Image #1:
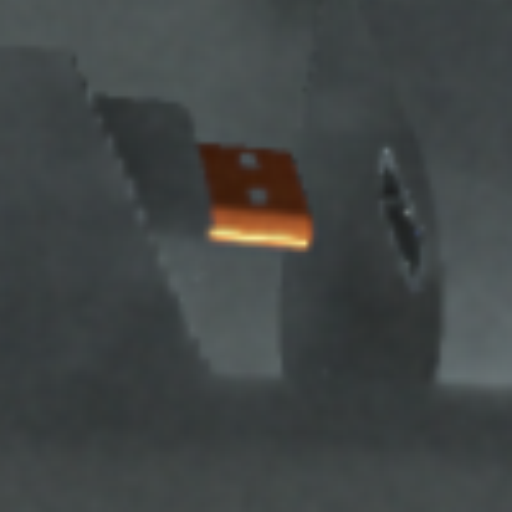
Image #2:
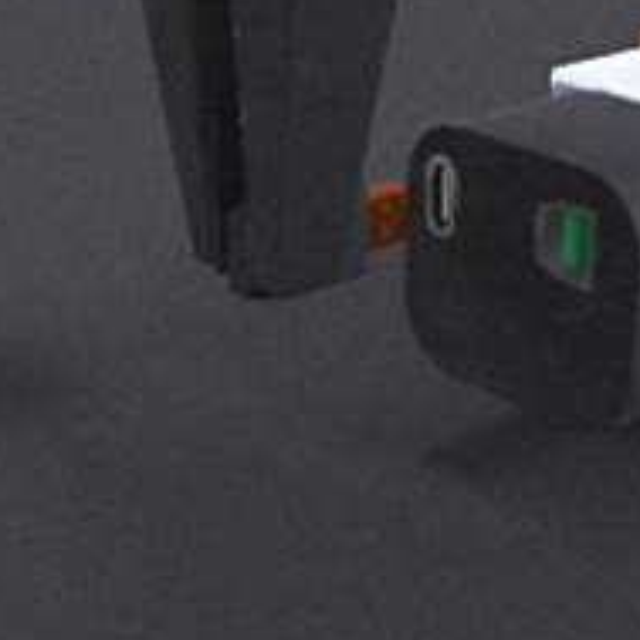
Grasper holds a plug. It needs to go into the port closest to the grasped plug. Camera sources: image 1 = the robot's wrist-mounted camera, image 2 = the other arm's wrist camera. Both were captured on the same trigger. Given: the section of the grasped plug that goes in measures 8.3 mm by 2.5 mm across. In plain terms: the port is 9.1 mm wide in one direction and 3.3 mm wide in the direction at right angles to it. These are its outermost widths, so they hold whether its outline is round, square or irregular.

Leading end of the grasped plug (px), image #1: [299, 198]
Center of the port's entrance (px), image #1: [400, 219]
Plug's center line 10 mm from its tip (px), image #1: [151, 184]
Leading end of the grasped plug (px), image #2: [399, 211]
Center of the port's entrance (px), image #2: [440, 196]
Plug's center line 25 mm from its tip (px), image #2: [238, 255]
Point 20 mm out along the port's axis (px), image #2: [323, 230]
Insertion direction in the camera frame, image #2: [0.79, -0.25, 0.57]
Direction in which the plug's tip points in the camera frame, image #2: [0.82, -0.24, 0.52]
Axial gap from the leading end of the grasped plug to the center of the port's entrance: 6.7 mm
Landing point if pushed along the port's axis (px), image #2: [436, 200]
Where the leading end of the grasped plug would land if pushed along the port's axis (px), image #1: [398, 202]

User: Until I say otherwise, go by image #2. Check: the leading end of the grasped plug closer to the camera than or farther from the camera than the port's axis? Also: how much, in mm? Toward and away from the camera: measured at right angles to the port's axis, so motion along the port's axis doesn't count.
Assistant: Farther, 1.0 mm

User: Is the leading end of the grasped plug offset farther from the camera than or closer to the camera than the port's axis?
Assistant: Farther

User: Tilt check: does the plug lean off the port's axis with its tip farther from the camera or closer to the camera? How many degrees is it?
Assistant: Closer, 3 degrees

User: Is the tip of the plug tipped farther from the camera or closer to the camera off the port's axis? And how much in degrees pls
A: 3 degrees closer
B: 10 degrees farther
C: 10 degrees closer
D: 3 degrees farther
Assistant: A
